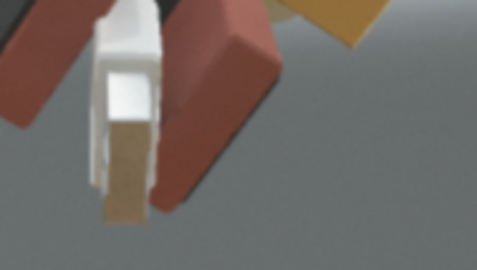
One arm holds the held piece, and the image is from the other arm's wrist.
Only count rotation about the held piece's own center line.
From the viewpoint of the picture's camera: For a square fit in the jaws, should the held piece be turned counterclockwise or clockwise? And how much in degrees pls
clockwise, 32 degrees
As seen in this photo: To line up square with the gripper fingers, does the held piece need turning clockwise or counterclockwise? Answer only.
clockwise
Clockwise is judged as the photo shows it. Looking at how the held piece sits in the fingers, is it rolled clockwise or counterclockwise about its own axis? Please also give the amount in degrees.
counterclockwise, 32 degrees
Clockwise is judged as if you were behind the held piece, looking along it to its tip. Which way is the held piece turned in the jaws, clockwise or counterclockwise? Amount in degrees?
clockwise, 32 degrees
